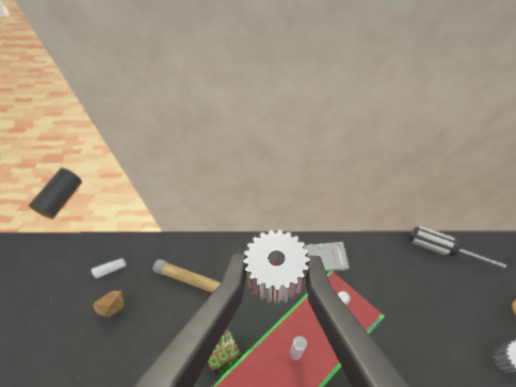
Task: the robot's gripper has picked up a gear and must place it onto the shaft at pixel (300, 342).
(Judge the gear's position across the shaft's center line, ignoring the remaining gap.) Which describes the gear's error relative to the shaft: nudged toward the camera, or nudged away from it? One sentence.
It's nudged away from the camera.

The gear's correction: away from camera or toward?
Toward the camera.

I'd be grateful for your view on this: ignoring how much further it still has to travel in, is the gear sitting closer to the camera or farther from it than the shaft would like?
farther

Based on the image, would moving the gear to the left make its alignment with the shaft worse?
Yes

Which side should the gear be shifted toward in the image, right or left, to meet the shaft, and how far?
Right, 20.0 mm

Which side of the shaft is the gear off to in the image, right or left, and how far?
Left, 20.0 mm
